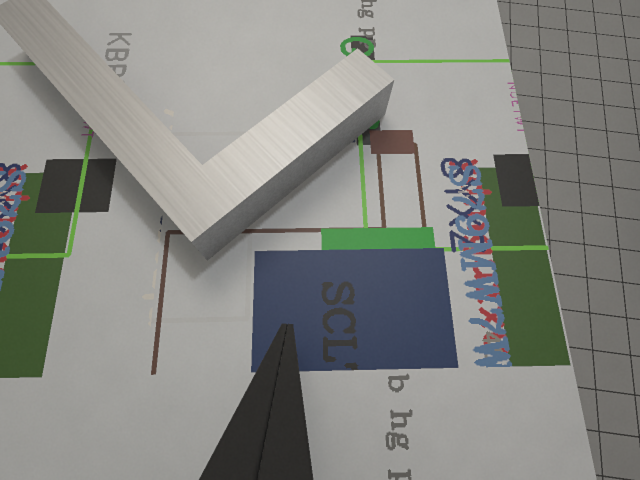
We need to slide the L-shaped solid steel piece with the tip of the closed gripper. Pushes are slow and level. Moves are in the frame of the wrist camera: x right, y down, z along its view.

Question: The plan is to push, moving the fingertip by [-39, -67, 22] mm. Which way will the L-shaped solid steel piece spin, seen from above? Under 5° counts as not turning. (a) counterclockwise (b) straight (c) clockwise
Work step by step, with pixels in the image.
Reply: The push goes from [287, 335] to [201, 168].
In the image, it goes mostly up.
The center of mass is at [184, 124]. Projected to the push's height, it's at [186, 128].
The push's line passes through the center of mass.
Pushing up, through the center of mass, slides it with almost no turn.
Answer: b

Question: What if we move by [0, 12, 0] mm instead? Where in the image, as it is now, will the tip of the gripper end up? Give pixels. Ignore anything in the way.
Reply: [287, 367]

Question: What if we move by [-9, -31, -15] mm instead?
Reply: [259, 253]
